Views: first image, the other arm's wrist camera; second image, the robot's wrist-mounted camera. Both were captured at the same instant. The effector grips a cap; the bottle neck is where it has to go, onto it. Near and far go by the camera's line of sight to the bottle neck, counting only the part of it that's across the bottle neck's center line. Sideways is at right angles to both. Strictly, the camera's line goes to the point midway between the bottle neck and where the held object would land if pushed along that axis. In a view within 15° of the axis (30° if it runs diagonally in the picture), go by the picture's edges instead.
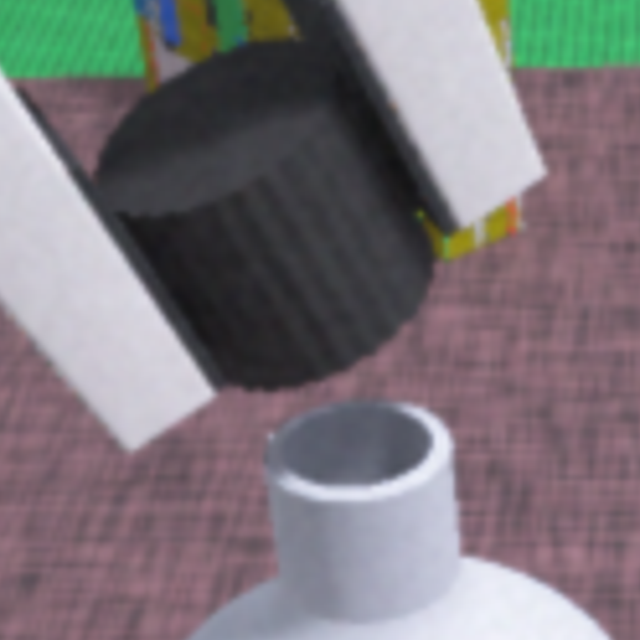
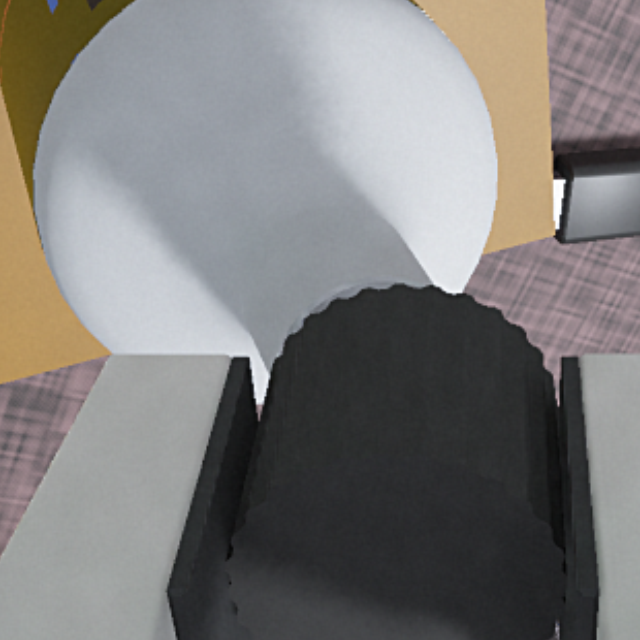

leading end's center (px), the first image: (320, 302)
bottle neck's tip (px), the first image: (356, 446)
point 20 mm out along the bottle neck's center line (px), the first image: (335, 254)
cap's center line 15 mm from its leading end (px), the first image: (244, 175)
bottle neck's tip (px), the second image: (371, 363)
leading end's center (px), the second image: (412, 409)
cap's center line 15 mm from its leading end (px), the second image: (402, 532)
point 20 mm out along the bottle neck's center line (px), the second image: (447, 498)
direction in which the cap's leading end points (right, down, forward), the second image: [0.00, -0.62, 0.79]
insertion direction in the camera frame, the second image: [-0.37, -0.58, 0.72]
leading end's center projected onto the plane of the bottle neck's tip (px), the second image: (363, 325)
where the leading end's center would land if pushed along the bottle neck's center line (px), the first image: (335, 426)
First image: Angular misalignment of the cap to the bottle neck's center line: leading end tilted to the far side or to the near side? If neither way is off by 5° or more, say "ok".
far side
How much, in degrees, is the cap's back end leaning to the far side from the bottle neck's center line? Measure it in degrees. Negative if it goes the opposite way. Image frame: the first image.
-6.5
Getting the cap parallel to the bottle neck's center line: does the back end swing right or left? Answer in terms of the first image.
right
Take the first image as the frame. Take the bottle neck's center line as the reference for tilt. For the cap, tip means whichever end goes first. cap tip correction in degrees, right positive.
-20.7
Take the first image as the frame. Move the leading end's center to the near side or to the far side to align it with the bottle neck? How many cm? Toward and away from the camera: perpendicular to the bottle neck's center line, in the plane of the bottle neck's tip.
0.39 cm to the near side
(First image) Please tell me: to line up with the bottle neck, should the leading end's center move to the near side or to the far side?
near side
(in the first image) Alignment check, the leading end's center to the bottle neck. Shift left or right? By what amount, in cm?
0.18 cm right
